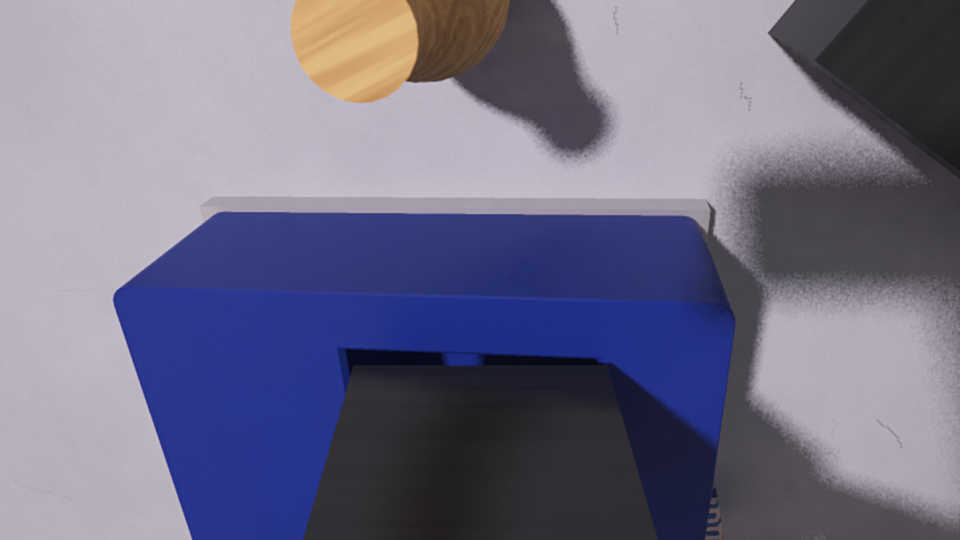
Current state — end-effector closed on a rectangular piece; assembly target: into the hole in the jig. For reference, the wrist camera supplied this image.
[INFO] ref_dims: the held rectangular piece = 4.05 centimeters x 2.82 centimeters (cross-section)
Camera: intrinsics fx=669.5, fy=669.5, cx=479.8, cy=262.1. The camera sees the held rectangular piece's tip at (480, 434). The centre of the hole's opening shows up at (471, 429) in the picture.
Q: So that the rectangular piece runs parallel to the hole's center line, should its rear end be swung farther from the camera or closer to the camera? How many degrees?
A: Farther, 2°

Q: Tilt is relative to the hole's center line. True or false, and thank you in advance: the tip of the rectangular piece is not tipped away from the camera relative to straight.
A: False

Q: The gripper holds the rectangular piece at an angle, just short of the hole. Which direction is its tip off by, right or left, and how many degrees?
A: Left, 8 degrees

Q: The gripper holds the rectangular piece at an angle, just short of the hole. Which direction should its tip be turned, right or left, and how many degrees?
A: Right, 8 degrees

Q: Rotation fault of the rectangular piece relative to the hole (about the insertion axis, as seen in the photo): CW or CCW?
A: CW

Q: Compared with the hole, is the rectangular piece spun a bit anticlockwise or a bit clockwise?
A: clockwise

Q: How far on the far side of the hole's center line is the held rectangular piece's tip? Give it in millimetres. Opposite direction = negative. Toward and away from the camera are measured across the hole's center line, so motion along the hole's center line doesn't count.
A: -4.1

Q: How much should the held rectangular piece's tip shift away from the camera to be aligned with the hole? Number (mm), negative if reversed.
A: 4.1

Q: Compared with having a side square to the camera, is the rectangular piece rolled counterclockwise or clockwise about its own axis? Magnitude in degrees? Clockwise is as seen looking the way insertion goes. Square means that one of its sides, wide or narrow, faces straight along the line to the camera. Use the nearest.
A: 0°

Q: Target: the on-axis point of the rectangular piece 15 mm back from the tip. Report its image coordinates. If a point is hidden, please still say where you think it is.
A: (480, 502)

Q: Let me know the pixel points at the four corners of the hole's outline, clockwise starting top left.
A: (343, 352), (597, 362), (592, 502), (365, 486)

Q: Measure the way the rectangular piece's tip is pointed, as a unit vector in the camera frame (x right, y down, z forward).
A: [0.00, -0.44, 0.90]

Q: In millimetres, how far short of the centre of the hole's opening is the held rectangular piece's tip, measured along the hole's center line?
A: 5.4 mm

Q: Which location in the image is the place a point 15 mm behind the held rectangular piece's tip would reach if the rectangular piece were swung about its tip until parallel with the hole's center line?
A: (466, 502)

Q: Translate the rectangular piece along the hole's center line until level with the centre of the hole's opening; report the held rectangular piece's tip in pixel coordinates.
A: (484, 414)
